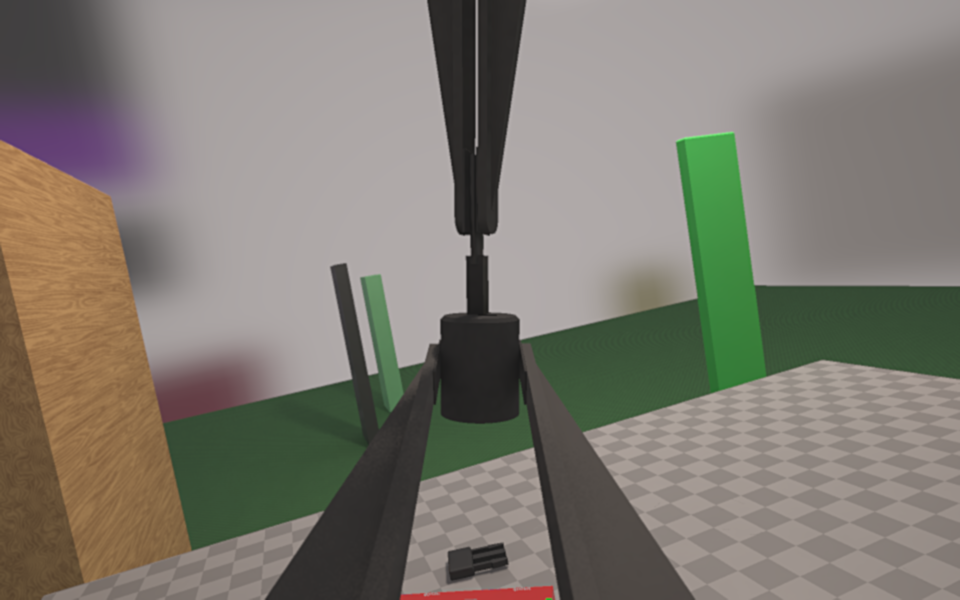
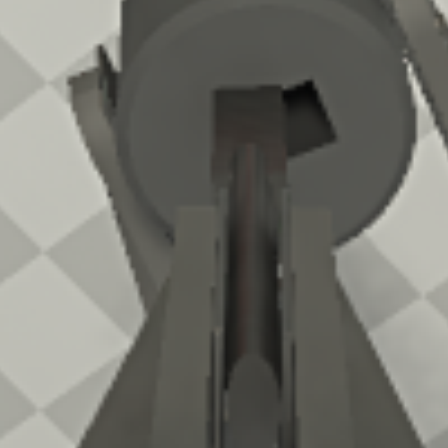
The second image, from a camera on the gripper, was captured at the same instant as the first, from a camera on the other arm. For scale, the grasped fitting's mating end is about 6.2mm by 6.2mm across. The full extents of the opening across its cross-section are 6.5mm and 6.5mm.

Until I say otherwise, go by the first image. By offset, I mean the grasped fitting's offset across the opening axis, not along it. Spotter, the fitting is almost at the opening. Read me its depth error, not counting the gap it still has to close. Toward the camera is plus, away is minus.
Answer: -2.0 mm
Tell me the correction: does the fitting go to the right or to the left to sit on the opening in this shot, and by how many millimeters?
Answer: To the right, 3.3 millimeters
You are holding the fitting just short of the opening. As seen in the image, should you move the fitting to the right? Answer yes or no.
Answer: Yes
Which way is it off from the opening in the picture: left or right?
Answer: Left
